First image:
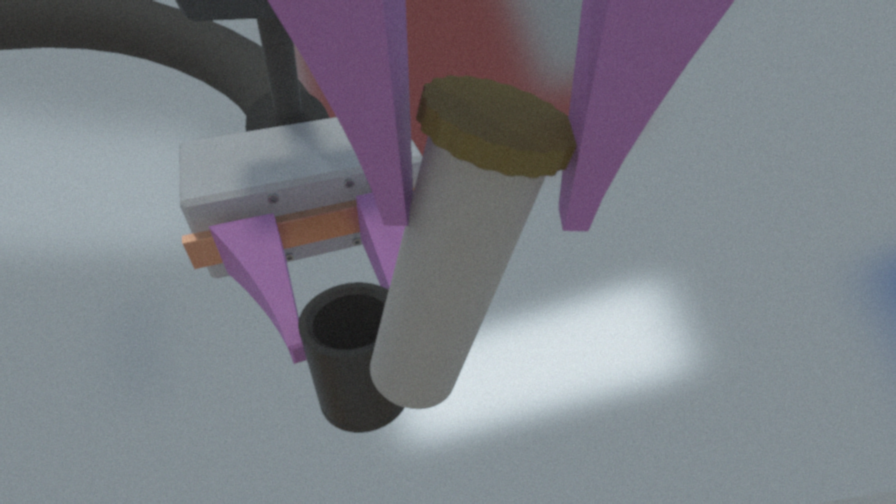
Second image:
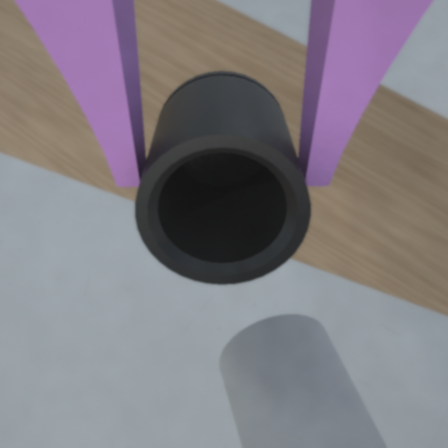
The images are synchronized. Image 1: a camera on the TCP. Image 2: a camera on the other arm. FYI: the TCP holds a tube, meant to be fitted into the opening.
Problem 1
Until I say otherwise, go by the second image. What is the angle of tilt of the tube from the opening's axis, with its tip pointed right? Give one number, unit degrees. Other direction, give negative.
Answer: -13.2
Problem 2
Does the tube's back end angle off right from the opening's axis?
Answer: Yes
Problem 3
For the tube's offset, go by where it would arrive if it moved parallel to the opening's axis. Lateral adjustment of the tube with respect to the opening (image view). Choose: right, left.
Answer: Left
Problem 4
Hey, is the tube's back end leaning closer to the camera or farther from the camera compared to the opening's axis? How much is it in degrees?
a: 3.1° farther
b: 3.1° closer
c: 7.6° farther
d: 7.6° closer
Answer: c
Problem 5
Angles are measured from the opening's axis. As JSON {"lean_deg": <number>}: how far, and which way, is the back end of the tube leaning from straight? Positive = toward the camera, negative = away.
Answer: {"lean_deg": -7.6}
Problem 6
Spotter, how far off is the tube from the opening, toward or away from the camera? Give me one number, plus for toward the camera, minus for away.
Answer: -36.2 mm
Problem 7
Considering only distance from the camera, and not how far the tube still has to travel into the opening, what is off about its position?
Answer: It is too far from the camera
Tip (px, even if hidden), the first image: (412, 373)
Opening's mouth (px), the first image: (350, 316)
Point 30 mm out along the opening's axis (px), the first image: (338, 250)
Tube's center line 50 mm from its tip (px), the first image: (454, 251)
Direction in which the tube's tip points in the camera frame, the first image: [-0.25, 0.75, 0.61]
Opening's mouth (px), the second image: (221, 216)
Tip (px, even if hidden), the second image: (272, 349)
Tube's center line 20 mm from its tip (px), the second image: (303, 428)
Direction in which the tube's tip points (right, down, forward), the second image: [-0.20, -0.57, 0.80]
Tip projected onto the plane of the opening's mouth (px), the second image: (270, 338)
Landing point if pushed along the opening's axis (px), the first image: (413, 380)
